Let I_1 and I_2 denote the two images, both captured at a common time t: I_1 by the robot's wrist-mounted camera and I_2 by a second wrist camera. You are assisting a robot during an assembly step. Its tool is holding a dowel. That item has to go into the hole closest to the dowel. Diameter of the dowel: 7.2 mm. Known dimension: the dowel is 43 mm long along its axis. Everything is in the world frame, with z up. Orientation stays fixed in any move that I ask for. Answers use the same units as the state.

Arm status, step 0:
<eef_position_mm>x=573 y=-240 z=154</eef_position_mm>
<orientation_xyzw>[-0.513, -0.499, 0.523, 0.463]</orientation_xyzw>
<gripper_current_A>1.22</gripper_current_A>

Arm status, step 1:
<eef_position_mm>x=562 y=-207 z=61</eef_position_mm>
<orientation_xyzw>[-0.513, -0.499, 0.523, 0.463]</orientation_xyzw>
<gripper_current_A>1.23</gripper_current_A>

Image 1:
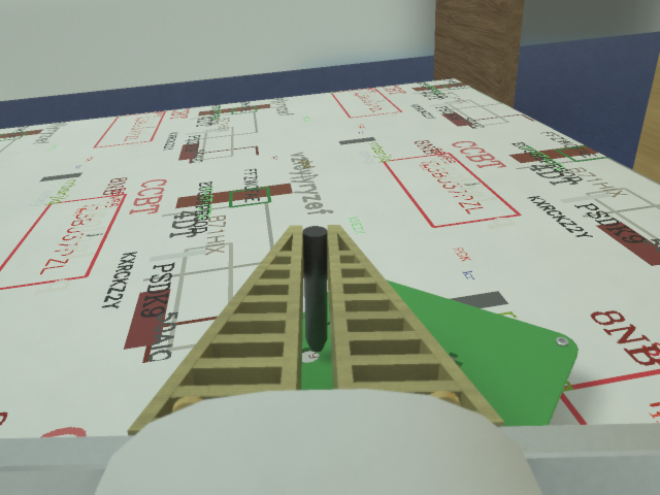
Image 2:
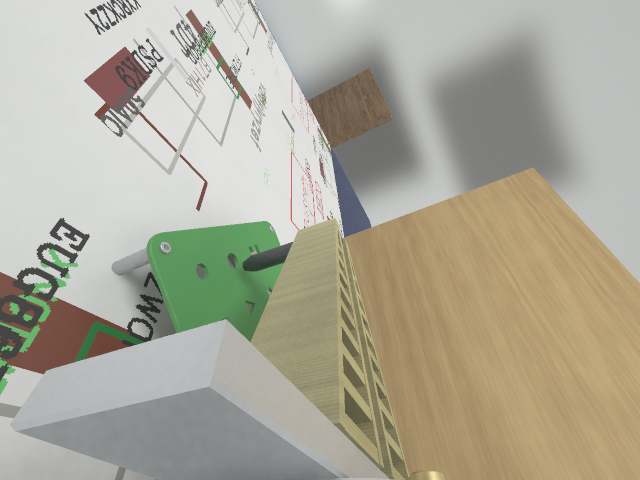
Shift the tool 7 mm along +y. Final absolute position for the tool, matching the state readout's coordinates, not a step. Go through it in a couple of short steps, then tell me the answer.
Now at x=562 y=-207 z=61
Move by x=0 y=7 z=0
x: 562 + 0 = 562
y: -207 + 7 = -200
z: 61 + 0 = 61
Answer: x=562 y=-200 z=61
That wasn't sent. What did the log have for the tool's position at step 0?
x=573 y=-240 z=154
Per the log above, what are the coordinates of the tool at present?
x=562 y=-207 z=61
